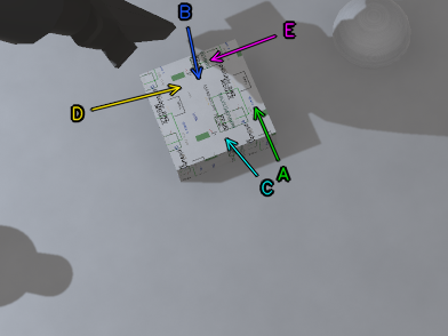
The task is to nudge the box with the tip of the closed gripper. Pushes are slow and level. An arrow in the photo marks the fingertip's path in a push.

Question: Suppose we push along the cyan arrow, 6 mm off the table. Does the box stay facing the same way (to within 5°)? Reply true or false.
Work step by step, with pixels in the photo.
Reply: The push goes from [256, 175] to [227, 139].
In the photo, it goes mostly up.
The center of mass is at [208, 109]. Projected to the push's height, it's at [209, 114].
The push's line passes through the center of mass.
Pushing up, through the center of mass, slides it with almost no turn.
Answer: true
